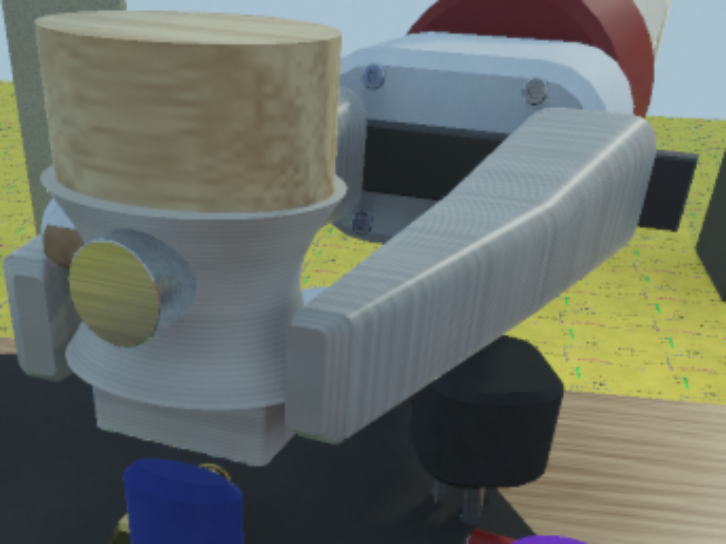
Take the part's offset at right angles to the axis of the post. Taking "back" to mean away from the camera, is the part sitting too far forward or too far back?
too far forward

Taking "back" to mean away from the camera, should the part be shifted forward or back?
back

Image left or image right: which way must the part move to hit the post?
Image left
